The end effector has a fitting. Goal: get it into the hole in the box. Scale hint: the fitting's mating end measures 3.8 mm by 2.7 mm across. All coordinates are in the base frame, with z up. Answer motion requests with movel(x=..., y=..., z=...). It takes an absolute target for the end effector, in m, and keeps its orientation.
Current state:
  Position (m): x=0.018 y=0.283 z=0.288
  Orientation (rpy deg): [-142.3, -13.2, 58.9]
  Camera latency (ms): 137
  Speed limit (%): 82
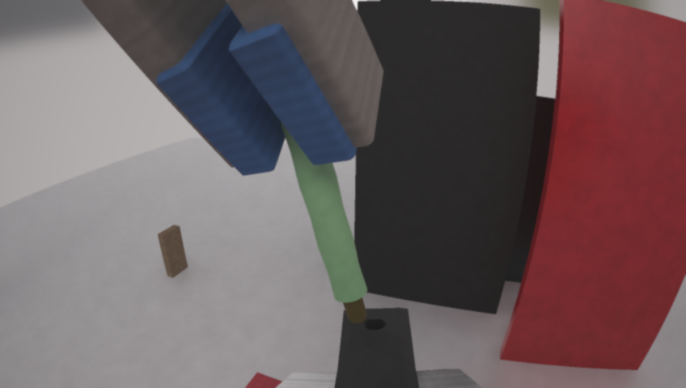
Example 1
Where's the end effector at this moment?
x=0.018 y=0.283 z=0.288
